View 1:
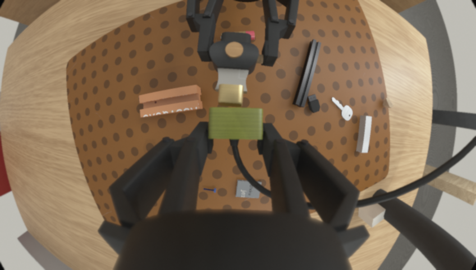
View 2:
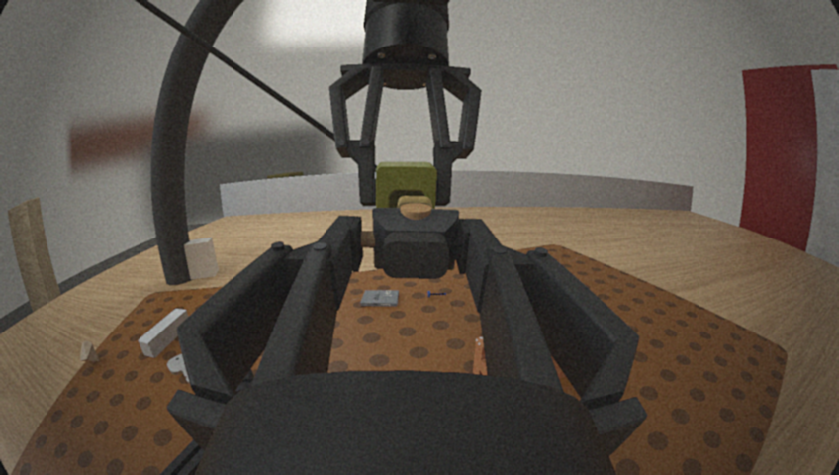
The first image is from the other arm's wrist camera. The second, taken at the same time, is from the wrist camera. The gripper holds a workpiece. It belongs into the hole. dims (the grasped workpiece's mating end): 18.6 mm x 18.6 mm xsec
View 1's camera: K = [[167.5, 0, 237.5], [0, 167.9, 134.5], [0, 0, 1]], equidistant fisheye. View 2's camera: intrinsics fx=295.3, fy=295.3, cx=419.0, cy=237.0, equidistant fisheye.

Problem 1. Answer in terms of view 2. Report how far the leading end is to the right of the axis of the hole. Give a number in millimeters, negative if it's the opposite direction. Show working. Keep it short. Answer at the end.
Leading end at (414, 211), hole at (407, 208)
Gap along the axis ≈ 5.6 mm
Pushed straight in, it lands at (413, 208)
Its miss has a component of 6.2 px right
Scale that way ≈ 1.72 px/mm
Offset = 6.2 / 1.72 = 3.6 mm
=> 3.6

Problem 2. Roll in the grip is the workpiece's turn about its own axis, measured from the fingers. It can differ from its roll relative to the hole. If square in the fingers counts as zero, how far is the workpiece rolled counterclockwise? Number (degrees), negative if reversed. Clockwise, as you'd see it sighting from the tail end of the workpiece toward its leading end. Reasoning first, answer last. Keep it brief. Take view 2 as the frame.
Across its leading end, its midline runs from (398, 211) to (430, 212)
Square in the fingers, that would run from (398, 211) to (430, 212)
So it's rolled about 0°
=> 0

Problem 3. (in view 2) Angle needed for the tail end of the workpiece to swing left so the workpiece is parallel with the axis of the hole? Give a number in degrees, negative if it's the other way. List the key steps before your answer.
Leading end at (414, 211)
50 mm back along its center line: (415, 249)
If it were straight, that would be at (422, 249)
The difference has a component of 7.0 px left
At about 2.46 px/mm, that's 7.0 / 2.46 = 2.8 mm
Its tail end leans asin(2.8 / 50) = 3° that way, so its leading end points right
=> -3
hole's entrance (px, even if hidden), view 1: (234, 112)
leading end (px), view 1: (230, 104)
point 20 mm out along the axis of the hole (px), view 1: (235, 86)
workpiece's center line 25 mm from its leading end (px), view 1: (232, 74)
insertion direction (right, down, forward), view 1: [-0.02, 1.00, 0.01]
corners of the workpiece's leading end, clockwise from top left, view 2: (398, 196), (430, 197), (429, 226), (398, 226)
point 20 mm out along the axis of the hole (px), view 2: (409, 220)
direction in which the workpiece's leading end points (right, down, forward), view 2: [-0.02, -0.38, 0.92]
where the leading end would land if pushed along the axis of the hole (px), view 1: (229, 112)
